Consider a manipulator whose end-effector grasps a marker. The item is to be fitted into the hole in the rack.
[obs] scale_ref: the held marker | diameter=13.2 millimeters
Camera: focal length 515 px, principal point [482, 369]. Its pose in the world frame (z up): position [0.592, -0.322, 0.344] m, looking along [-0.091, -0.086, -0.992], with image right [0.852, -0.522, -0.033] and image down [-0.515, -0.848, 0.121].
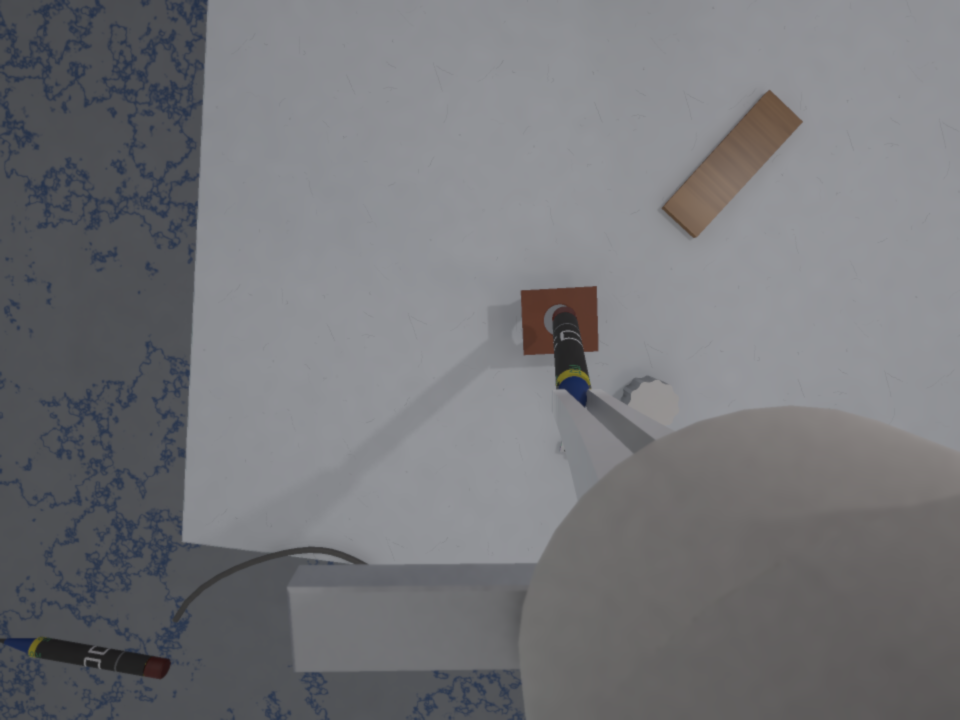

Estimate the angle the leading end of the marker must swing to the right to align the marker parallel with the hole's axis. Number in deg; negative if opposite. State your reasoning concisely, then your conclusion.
Leading end at [564, 317]
50 mm back along its center line: [568, 348]
If it were straight, that would be at [578, 319]
The difference has a component of 8.5 px to the left
At about 2.2 px/mm, that's 8.5 / 2.2 = 3.9 mm
Its rear end leans asin(3.9 / 50) = 4° that way, so its leading end points to the right
Answer: -4
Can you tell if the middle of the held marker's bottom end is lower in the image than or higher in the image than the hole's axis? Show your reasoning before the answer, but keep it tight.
Leading end at [564, 317], hole at [559, 320]
Gap along the axis ≈ 27.7 mm
Pushed straight in, it lands at [558, 316]
Its miss has a component of 3.8 px toward the top of the picture
Scale that way ≈ 1.67 px/mm
Offset = 3.8 / 1.67 = 2.3 mm
Answer: Higher
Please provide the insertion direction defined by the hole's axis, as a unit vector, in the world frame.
[0.00, 0.00, -1.00]
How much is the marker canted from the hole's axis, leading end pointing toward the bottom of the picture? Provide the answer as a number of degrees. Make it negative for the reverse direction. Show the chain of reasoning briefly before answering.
Leading end at [564, 317]
50 mm back along its center line: [568, 348]
If it were straight, that would be at [578, 319]
The difference has a component of 28.8 px toward the bottom of the picture
At about 2.2 px/mm, that's 28.8 / 2.2 = 13.1 mm
Its rear end leans asin(13.1 / 50) = 15° that way, so its leading end points toward the top of the picture
Answer: -15
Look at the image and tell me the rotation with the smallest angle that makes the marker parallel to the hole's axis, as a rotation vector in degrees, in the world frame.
[-11, 12, 0]
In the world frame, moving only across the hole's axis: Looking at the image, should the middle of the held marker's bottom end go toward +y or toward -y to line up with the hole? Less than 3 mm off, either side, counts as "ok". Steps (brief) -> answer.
Move to the right ≈ 0.8 mm, along [0.85, -0.52, 0.00]
Move toward the bottom of the picture ≈ 2.3 mm, along [-0.52, -0.85, 0.00]
y: 0.8 × -0.52 + 2.3 × -0.85 = -2.4 mm
Answer: ok
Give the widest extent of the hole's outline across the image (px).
32 px
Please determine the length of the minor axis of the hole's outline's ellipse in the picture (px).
31 px
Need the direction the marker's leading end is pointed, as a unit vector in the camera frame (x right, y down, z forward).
[0.11, -0.38, 0.92]
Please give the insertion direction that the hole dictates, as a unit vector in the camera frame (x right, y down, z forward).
[0.03, -0.12, 0.99]
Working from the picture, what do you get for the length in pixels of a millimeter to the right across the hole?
1.7
